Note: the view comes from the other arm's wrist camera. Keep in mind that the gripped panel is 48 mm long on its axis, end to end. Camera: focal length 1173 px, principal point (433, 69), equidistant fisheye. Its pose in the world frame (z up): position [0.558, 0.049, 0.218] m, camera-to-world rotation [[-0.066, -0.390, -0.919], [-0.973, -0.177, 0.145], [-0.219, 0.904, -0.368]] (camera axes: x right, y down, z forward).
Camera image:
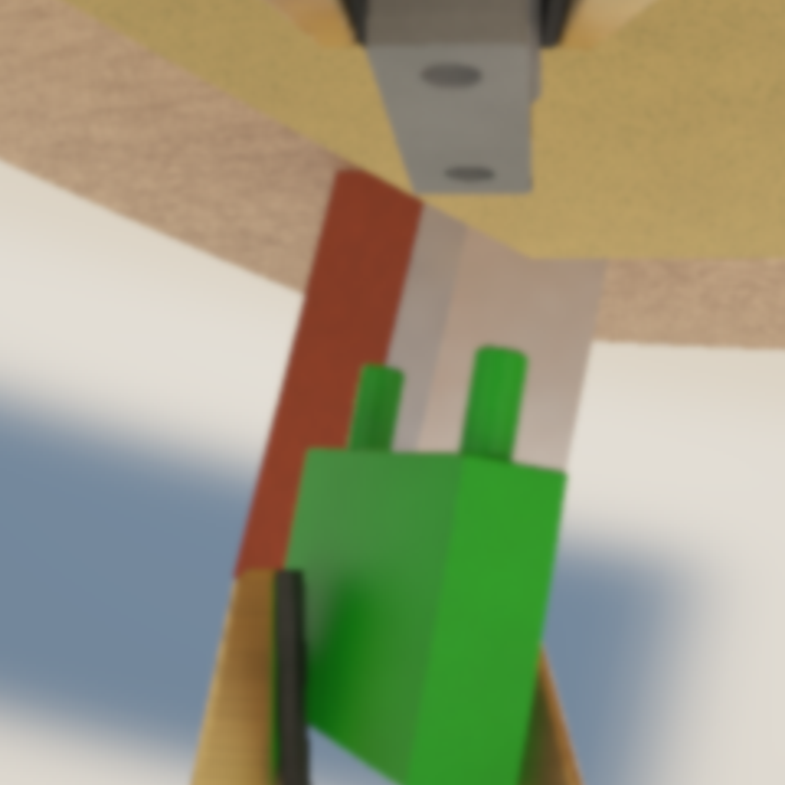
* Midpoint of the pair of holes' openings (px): (461, 131)
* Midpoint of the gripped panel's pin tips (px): (437, 360)
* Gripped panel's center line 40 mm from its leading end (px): (380, 678)
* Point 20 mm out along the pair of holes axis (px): (458, 284)
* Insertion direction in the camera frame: [0.02, -0.91, 0.41]
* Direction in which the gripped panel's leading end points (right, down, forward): [0.17, -0.91, 0.38]
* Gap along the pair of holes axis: 29 mm
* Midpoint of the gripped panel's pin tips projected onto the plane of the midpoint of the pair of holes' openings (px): (442, 141)
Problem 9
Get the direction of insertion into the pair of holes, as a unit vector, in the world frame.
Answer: [-0.02, 0.20, -0.98]
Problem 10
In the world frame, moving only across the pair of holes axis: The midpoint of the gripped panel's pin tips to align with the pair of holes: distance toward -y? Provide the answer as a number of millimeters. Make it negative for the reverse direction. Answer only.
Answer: +3
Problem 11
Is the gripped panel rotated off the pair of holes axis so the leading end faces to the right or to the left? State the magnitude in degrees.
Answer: Right, 8 deg
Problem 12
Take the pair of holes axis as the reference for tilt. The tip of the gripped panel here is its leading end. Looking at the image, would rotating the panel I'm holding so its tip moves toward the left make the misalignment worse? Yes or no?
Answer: No
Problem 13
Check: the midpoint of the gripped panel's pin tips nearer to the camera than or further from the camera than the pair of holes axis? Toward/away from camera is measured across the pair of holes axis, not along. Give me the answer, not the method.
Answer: Further
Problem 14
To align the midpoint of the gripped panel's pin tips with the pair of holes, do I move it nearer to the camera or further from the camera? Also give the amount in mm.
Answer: Nearer, 4 mm
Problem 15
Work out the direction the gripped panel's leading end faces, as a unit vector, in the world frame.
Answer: [0.00, 0.05, -1.00]
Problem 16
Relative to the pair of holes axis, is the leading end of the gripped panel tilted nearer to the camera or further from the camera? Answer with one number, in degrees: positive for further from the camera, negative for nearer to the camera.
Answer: -1
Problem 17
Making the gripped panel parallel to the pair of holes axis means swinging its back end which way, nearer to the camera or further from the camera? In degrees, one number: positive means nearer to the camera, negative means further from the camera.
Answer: +1
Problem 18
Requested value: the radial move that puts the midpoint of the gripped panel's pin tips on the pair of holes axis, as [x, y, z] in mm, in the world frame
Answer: [3.7, -2.6, -0.6]
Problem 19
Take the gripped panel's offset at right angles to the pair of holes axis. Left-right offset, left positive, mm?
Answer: 2 mm
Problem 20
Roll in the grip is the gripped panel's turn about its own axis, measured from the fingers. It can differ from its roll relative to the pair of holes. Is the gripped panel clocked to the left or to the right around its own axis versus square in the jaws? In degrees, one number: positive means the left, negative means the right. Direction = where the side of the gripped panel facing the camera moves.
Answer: -30
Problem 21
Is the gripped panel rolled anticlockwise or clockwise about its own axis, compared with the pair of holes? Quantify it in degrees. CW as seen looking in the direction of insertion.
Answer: Clockwise, 30 deg
